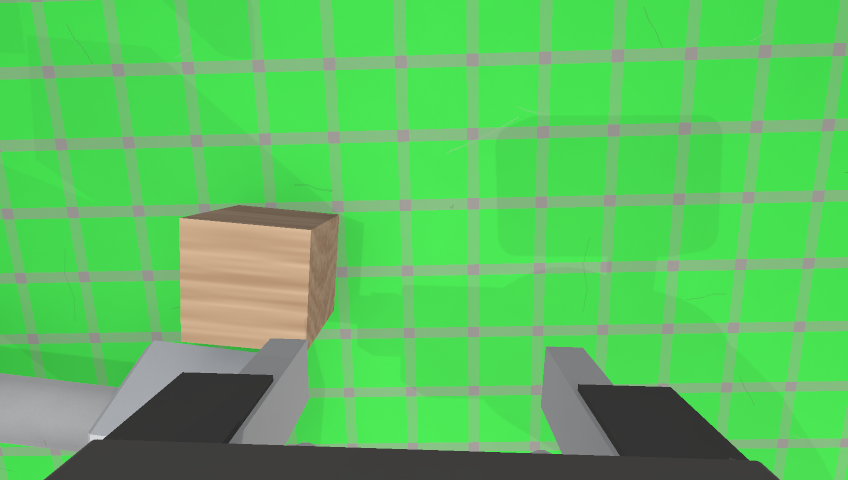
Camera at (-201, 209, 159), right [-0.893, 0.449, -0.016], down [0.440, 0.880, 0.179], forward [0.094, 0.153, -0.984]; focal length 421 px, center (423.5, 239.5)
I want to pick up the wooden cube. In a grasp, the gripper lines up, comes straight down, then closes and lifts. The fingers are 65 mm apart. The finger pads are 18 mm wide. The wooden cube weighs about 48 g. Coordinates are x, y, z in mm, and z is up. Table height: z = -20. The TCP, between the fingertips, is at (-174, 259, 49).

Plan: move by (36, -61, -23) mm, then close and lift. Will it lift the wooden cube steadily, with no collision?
No.

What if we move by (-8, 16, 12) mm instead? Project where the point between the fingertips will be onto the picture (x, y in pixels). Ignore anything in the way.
(480, 431)

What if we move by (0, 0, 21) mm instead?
(424, 413)
